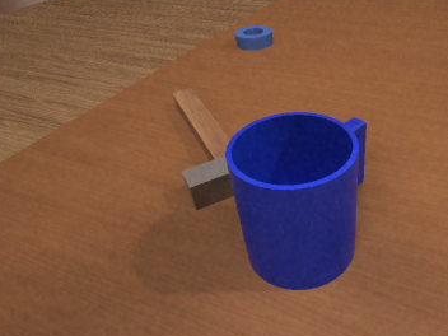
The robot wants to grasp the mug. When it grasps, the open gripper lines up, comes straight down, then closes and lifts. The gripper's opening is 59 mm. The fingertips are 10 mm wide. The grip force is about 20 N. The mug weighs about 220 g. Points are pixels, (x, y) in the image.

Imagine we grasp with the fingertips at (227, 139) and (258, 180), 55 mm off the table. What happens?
It's held firmly, and lifts cleanly.
